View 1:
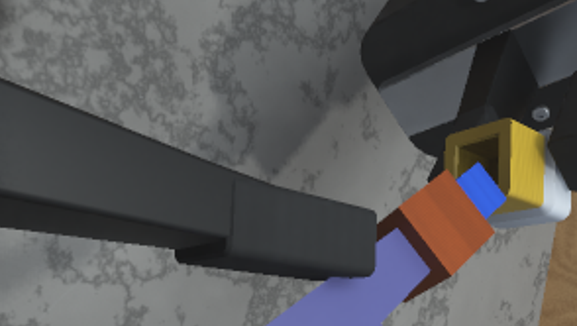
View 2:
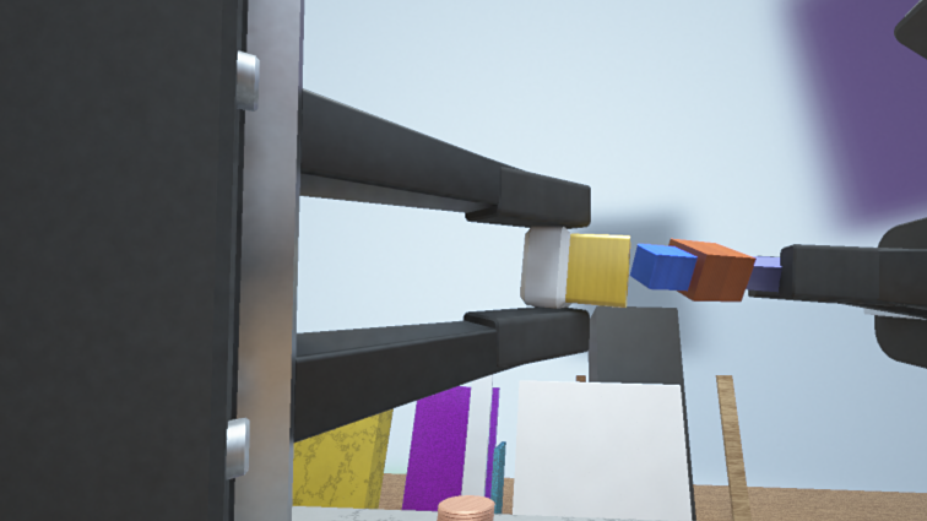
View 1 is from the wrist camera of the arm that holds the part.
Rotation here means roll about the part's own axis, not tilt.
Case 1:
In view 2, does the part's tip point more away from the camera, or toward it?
Toward
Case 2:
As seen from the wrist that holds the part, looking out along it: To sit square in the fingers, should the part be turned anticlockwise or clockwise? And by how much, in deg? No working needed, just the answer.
23° clockwise
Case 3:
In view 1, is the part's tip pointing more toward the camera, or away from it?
Away
